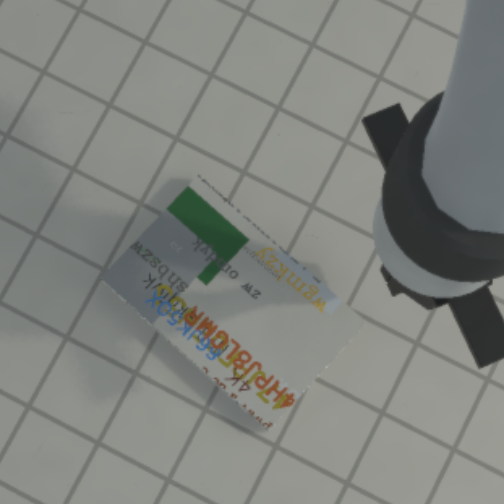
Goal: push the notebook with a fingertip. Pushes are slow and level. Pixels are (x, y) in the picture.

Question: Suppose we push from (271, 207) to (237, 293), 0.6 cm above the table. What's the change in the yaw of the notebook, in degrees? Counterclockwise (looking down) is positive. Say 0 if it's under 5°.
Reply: 0
